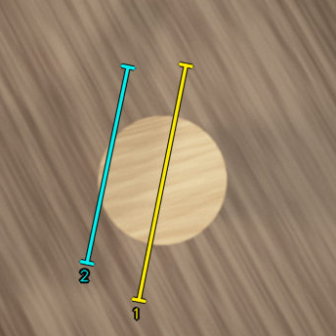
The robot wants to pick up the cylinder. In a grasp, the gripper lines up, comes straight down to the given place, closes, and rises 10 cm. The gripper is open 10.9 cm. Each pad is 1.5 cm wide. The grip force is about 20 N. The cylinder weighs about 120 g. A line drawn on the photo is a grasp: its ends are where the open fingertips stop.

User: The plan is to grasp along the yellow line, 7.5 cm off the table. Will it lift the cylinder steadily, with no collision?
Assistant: No.
